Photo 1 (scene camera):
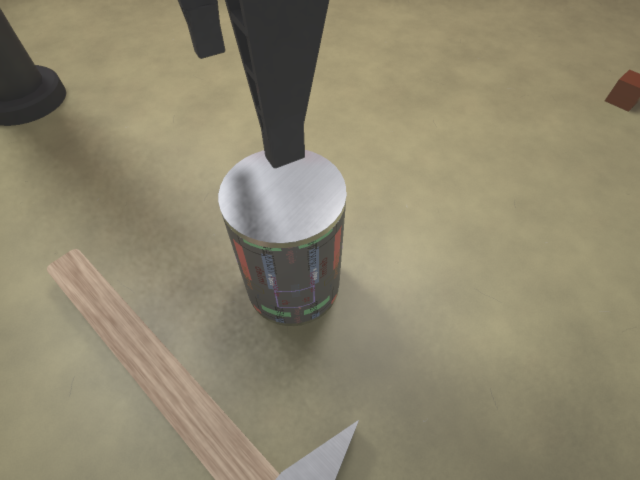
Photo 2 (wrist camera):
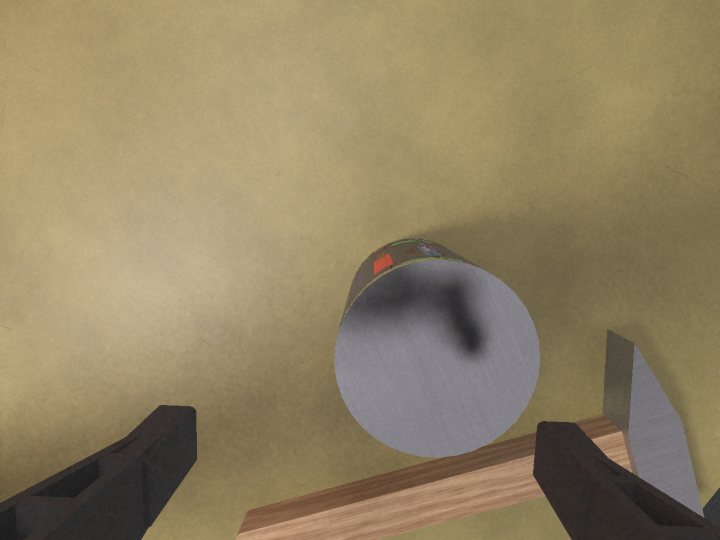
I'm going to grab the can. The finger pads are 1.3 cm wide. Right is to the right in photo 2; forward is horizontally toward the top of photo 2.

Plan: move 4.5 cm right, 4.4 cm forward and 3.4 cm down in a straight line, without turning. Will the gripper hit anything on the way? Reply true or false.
false
